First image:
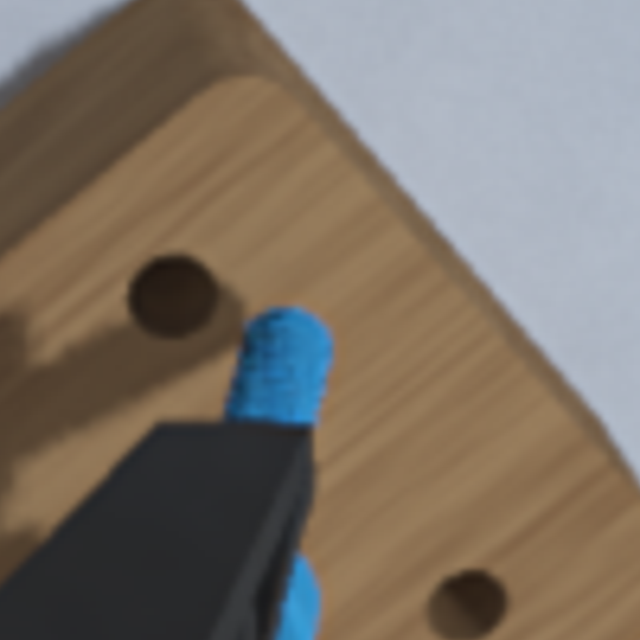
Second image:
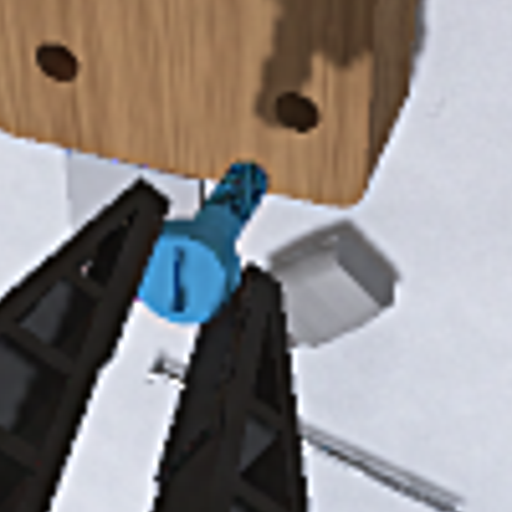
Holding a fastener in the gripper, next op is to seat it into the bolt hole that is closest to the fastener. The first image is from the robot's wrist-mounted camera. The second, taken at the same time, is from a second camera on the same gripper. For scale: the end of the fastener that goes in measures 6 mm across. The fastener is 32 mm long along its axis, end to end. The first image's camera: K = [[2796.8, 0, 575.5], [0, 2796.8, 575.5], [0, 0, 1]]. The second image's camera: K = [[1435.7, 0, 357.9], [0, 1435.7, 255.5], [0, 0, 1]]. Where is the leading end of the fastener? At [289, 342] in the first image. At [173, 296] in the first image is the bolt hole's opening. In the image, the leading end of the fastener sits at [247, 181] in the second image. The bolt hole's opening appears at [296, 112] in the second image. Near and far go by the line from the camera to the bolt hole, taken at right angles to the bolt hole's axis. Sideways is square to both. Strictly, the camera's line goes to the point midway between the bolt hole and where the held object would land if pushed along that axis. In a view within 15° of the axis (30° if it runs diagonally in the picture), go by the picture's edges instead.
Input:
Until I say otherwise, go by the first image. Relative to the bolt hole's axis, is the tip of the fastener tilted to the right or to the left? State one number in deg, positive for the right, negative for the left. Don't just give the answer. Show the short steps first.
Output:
Tip at [289, 342]
10 mm back along its center line: [266, 427]
If it were straight, that would be at [318, 408]
The difference has a component of 55.3 px to the left
At about 16.04 px/mm, that's 55.3 / 16.04 = 3.4 mm
Its rear end leans asin(3.4 / 10) = 20° that way, so its tip points to the right
So: +20
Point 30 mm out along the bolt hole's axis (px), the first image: [250, 499]
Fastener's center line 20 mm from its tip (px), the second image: [208, 239]
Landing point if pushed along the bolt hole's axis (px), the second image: [271, 137]
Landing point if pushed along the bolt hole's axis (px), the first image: [263, 285]
